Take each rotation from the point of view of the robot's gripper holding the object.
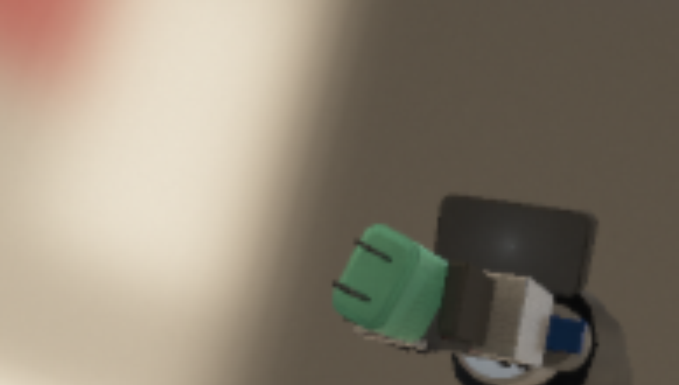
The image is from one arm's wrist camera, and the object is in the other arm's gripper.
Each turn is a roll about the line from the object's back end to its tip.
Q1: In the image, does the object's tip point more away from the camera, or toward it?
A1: toward
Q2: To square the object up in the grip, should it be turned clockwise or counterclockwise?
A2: clockwise
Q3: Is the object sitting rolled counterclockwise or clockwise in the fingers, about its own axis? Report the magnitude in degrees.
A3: 20 deg counterclockwise
